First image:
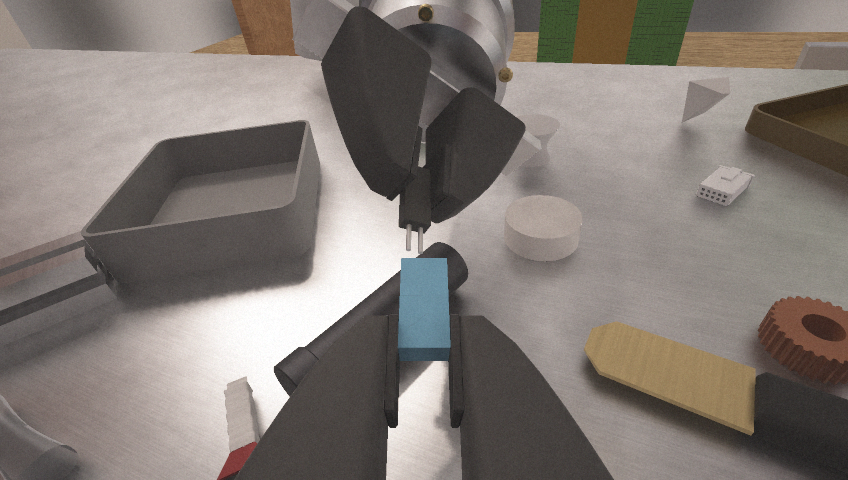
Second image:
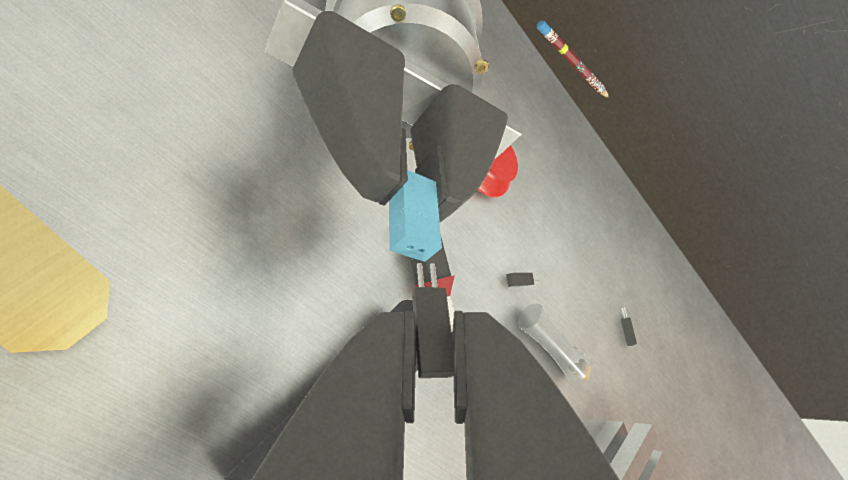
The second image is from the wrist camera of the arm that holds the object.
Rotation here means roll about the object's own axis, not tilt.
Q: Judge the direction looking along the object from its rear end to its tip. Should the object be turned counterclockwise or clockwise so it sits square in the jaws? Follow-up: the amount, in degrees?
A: Counterclockwise, 11°
